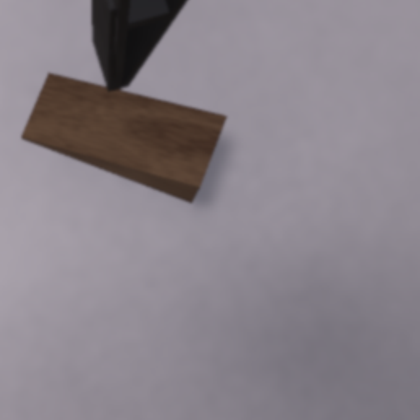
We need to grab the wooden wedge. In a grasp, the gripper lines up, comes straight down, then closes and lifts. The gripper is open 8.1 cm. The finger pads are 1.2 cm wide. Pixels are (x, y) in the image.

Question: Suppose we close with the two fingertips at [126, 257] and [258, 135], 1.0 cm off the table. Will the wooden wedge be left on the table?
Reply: Yes.
